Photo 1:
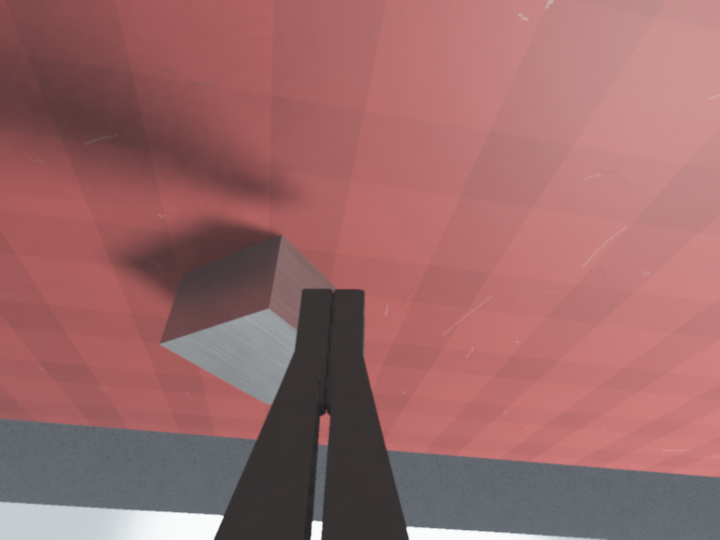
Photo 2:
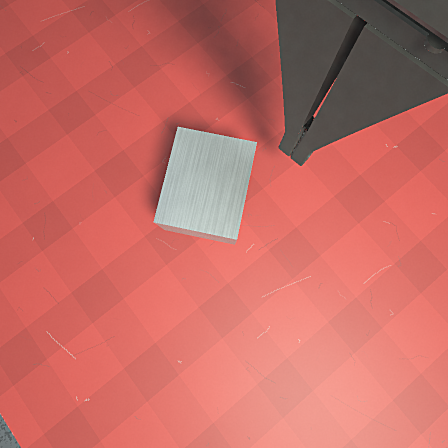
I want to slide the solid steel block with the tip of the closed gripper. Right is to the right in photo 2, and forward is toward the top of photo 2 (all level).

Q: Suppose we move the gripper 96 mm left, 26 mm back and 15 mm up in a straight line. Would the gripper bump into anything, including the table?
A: No.
